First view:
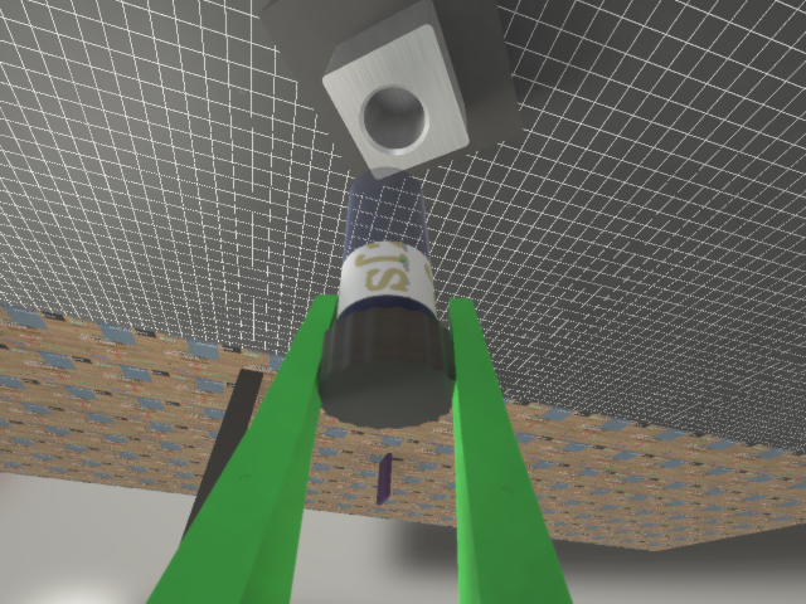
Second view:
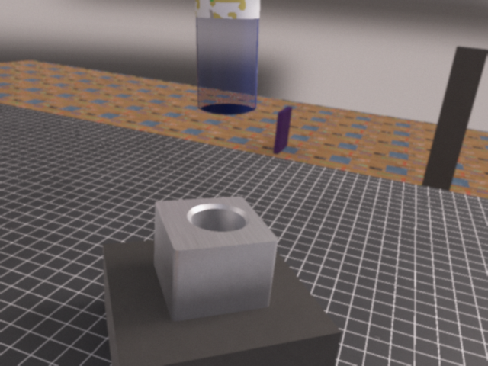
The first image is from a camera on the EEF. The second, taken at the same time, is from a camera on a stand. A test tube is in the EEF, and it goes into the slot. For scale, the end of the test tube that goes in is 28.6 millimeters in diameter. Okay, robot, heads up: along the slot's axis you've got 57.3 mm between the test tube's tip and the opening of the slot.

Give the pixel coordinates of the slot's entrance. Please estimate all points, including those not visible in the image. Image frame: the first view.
(394, 122)

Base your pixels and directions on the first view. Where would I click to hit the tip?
(386, 199)

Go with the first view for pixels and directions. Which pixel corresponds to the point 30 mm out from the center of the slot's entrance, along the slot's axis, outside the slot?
(390, 155)

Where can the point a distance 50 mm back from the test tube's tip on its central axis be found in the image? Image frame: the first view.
(387, 295)

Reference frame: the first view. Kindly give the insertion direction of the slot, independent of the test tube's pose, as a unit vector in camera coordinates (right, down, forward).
[0.05, -0.77, 0.63]

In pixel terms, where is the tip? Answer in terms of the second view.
(227, 108)

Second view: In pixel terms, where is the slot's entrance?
(218, 216)

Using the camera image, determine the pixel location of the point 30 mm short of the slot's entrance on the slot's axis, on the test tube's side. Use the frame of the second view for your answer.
(222, 163)

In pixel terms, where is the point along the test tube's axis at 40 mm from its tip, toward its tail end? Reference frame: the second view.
(227, 21)

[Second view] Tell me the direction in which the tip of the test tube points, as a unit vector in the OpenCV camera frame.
[-0.02, 0.93, 0.37]

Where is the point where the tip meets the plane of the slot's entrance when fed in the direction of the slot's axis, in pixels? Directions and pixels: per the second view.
(219, 214)

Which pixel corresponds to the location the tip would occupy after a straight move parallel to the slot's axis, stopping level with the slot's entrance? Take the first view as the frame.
(394, 127)

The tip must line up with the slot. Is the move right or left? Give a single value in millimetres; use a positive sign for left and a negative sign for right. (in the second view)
0.1

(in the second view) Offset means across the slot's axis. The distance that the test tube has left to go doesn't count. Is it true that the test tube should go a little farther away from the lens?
No

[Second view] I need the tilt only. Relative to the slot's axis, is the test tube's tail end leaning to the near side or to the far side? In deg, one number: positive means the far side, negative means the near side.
-0.4
